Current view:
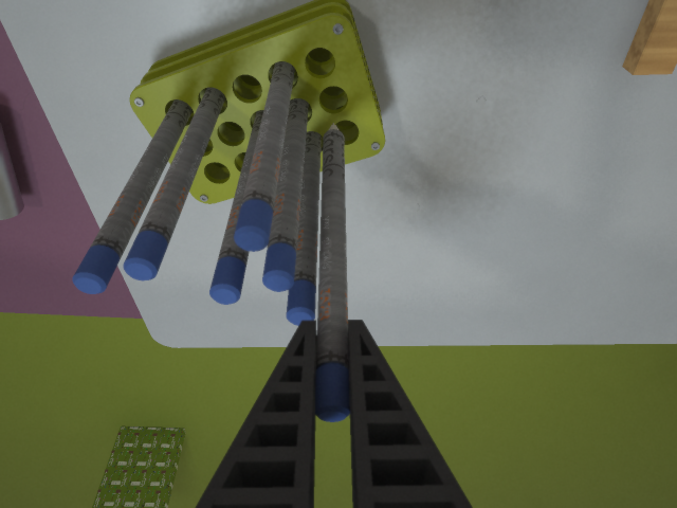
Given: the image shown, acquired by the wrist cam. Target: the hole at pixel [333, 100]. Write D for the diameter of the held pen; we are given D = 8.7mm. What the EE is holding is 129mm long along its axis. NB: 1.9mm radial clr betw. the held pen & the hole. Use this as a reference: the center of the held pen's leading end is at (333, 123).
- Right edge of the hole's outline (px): (347, 100)
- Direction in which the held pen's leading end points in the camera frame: [0.00, -0.75, 0.66]
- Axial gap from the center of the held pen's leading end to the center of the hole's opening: 6.0 mm
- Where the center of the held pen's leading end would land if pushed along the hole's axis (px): (333, 117)

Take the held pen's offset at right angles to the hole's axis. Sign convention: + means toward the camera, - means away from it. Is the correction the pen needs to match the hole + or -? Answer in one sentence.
The correction is +.

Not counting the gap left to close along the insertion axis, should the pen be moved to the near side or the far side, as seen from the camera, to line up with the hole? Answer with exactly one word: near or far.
near

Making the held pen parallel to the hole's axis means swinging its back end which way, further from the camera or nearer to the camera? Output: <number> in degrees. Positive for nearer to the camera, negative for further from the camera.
5

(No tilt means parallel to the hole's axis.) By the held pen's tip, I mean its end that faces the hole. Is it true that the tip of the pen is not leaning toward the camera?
No

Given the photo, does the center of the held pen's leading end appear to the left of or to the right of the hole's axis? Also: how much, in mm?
Right, 0.1 mm
